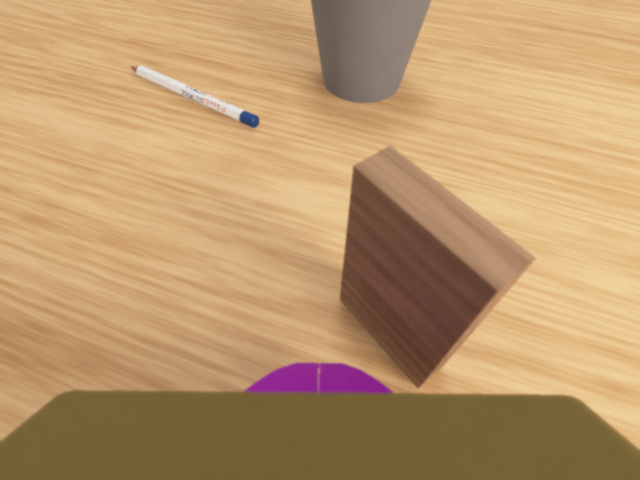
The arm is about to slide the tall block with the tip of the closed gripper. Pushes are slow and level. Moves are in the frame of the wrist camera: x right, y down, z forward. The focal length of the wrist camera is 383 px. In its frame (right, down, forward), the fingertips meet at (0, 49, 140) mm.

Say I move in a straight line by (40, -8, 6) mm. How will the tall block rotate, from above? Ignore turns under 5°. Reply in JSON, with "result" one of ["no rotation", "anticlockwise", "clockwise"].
{"result": "anticlockwise"}

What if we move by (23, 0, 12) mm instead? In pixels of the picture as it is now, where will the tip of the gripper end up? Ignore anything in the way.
(377, 364)

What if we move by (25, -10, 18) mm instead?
(378, 334)

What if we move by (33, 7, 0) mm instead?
(410, 393)

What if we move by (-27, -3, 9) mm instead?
(248, 358)

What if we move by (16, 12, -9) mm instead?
(366, 419)
